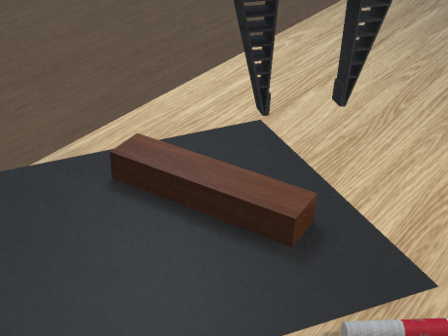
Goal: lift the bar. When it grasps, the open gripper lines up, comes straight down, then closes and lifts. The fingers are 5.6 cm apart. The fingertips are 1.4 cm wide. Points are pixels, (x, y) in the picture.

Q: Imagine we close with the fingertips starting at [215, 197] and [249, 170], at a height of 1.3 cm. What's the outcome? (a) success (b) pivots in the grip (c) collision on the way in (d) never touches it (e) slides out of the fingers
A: c
